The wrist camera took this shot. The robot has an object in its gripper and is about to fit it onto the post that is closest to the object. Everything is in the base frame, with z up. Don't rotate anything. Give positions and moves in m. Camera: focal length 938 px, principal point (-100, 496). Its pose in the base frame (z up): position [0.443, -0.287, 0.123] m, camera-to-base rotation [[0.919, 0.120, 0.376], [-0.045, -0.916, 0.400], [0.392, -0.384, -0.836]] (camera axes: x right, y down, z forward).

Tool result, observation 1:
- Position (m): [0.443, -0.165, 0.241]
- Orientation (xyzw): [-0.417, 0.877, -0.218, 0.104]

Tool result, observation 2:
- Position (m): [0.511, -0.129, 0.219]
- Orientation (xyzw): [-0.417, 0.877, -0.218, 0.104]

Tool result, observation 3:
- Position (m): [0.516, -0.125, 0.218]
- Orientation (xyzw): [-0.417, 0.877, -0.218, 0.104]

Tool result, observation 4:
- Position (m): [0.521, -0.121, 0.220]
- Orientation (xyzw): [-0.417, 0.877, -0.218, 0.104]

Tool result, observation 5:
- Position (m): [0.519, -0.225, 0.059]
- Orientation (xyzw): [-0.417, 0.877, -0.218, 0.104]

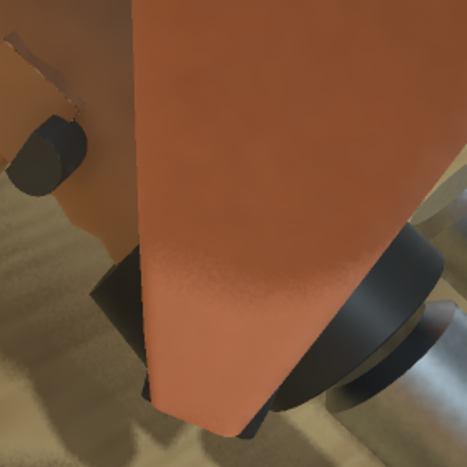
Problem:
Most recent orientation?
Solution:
[-0.417, 0.877, -0.218, 0.104]

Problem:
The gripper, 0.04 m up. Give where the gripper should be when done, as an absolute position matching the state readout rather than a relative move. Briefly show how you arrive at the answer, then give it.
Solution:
Now at [0.519, -0.225, 0.059]
Move by [0.000, 0.000, 0.040]
x: 0.519 + 0.000 = 0.519
y: -0.225 + 0.000 = -0.225
z: 0.059 + 0.040 = 0.099
So: [0.519, -0.225, 0.099]

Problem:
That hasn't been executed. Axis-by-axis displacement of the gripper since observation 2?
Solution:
[0.008, -0.096, -0.160]
